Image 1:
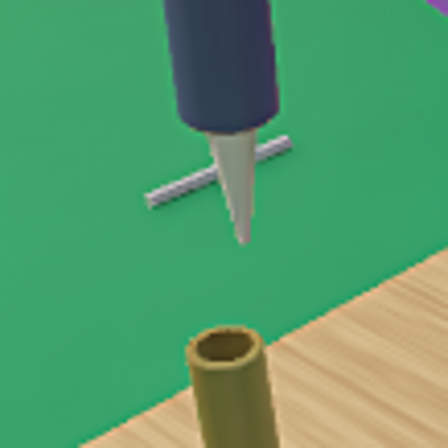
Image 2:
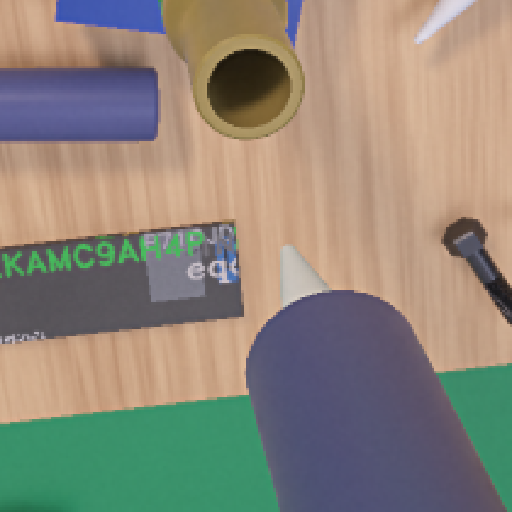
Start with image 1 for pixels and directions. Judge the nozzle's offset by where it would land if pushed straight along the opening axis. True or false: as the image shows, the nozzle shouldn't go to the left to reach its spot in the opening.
False

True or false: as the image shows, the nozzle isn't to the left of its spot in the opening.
True

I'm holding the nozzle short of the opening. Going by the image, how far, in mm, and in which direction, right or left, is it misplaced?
5.7 mm, right

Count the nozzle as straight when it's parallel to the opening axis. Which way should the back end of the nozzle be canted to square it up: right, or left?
It should be canted left.

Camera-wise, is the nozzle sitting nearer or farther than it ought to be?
nearer

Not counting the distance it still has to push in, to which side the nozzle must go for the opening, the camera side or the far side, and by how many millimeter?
To the far side, 7.5 mm.

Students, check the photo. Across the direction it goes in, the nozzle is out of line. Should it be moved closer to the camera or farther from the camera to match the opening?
Farther
